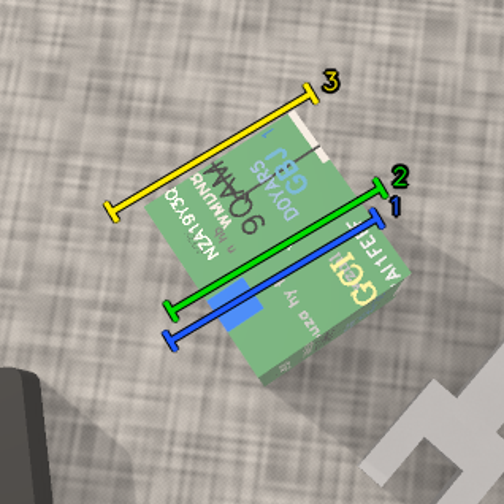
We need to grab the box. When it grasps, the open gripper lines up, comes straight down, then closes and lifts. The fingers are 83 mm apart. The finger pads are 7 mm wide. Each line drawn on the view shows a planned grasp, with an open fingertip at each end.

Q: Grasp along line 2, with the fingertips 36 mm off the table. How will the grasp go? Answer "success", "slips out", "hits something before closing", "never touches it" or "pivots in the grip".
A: success
